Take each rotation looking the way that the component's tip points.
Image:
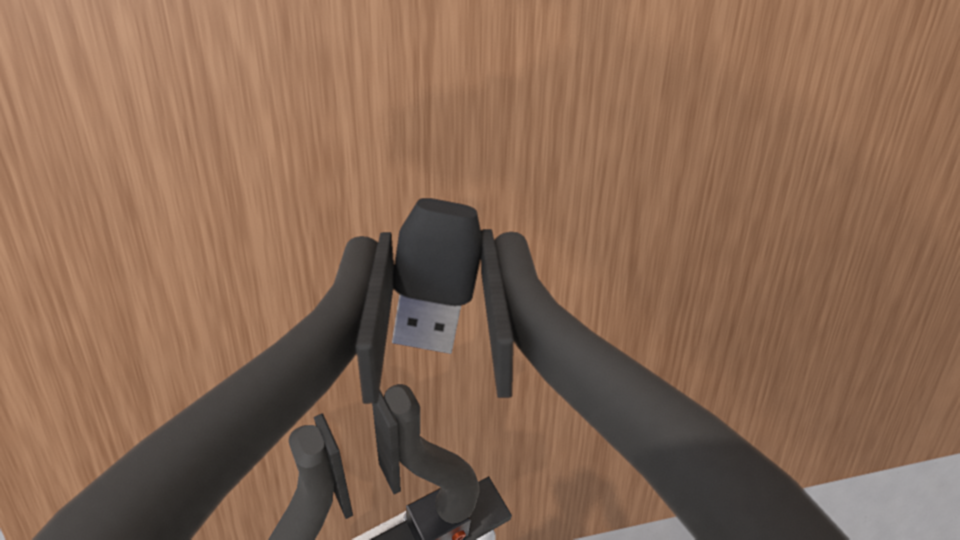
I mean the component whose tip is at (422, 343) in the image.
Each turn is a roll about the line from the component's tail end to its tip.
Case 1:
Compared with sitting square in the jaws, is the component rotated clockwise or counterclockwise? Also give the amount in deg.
Clockwise, 5 deg
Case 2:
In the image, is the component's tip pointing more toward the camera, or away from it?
Away
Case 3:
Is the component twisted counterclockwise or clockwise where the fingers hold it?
Clockwise
